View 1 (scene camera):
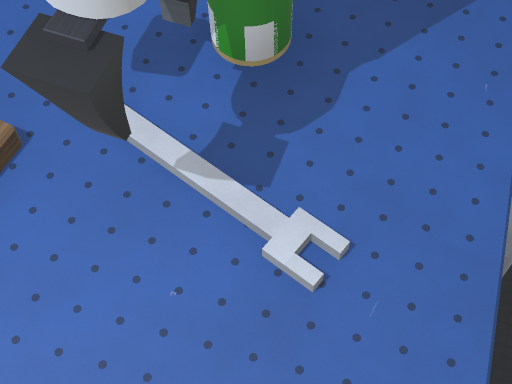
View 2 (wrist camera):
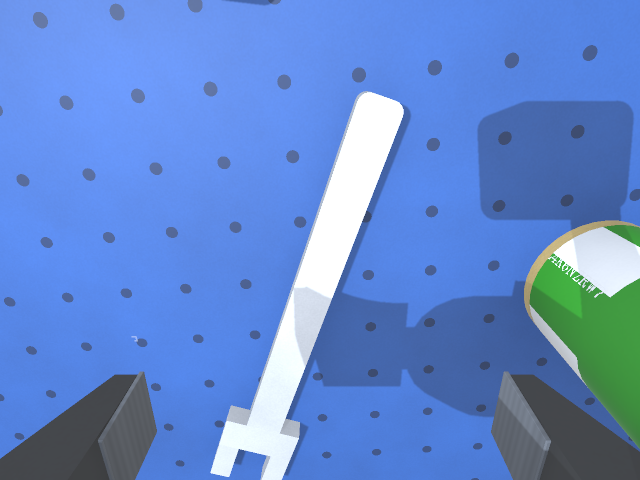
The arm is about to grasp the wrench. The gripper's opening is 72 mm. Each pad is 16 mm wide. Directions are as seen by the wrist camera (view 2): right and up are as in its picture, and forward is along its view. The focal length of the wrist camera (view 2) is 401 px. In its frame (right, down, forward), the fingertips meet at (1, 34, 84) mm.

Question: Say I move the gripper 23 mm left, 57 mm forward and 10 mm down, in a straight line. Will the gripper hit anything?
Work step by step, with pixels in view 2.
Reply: Path of the gripper's tip: (323, 402) to (255, 363)
Height above the table: 75 mm to 26 mm
Nothing is in the way.
Answer: No.

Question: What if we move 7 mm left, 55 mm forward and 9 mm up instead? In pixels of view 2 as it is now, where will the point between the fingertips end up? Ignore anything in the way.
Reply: (301, 311)

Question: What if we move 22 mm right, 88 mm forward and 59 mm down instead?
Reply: (373, 455)

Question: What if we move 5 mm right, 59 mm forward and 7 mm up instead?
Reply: (337, 315)

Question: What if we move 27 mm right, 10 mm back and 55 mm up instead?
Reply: (472, 124)

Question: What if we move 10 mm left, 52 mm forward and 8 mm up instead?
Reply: (293, 315)

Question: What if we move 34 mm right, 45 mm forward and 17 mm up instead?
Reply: (429, 292)

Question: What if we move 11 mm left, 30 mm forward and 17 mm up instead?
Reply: (283, 300)
